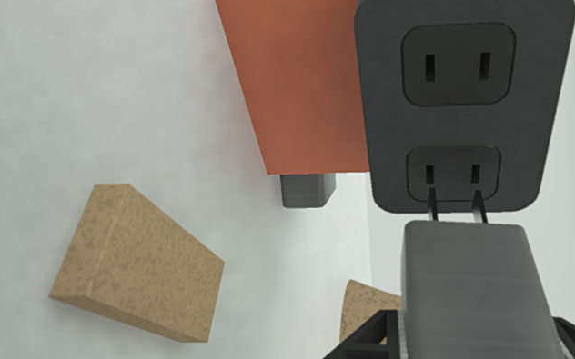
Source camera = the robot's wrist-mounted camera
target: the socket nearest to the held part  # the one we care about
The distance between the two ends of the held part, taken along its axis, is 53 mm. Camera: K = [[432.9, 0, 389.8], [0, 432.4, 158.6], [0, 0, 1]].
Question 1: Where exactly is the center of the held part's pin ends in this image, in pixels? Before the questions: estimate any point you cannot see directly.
x=453, y=196
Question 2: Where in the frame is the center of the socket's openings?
x=452, y=174
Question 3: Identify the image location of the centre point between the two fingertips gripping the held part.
x=469, y=325
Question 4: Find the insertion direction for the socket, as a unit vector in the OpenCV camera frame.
[0.03, -0.61, 0.79]
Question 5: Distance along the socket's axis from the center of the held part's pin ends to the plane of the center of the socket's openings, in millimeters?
3.8 mm
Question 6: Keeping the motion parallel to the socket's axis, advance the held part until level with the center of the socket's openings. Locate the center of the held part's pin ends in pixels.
x=452, y=187
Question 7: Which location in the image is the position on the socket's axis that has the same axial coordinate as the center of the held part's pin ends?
x=453, y=183
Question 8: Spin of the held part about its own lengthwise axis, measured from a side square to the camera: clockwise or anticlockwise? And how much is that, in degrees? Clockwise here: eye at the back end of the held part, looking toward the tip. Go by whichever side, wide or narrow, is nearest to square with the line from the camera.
15 degrees clockwise
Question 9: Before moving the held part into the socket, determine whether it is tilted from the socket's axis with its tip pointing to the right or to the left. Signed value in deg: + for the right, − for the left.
-1
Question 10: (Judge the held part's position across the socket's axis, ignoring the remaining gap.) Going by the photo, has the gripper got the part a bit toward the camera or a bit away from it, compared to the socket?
A bit away from the camera, 4.7 mm.
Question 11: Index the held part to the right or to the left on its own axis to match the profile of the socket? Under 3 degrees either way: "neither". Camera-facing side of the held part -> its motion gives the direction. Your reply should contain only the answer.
left
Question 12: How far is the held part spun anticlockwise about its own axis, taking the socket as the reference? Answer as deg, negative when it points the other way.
-6
